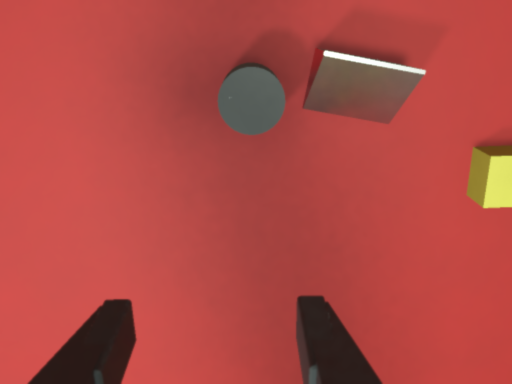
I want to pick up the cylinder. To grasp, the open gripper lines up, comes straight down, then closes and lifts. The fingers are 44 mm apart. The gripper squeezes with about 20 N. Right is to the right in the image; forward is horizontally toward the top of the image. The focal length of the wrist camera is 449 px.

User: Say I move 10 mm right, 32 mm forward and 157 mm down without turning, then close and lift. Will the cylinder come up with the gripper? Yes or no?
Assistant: Yes
